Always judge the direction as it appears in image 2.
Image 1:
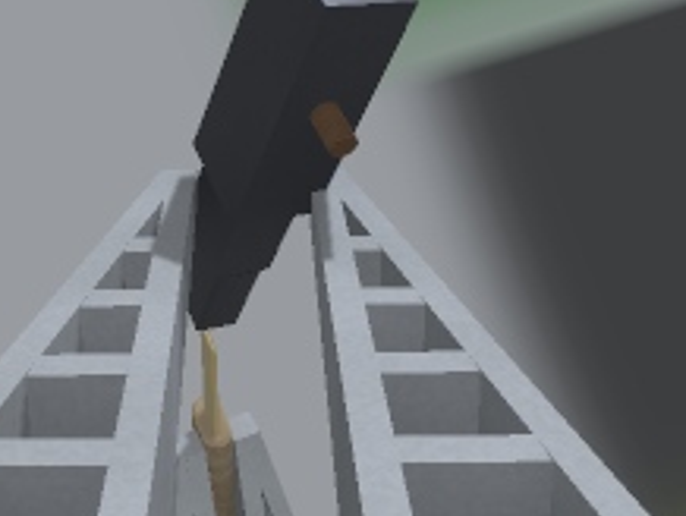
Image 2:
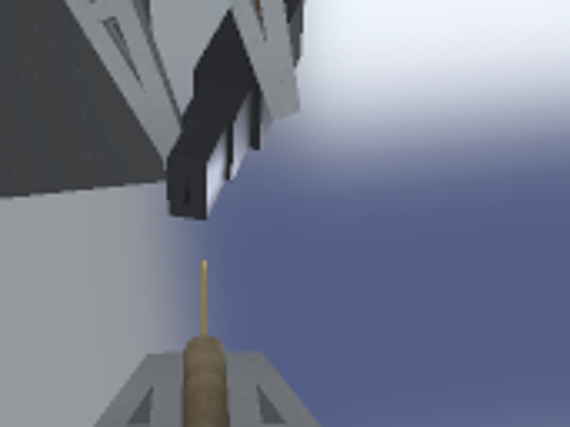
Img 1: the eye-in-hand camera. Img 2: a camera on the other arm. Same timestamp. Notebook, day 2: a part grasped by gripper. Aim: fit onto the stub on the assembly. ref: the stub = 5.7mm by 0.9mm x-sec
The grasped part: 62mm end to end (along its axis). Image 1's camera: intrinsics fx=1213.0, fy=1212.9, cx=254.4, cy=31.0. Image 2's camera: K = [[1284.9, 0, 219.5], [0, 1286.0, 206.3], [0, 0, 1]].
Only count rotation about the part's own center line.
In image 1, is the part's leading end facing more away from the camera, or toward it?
Away
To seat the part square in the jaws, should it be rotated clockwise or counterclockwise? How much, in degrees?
Counterclockwise, 23 deg
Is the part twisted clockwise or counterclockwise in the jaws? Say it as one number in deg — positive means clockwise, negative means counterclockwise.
23
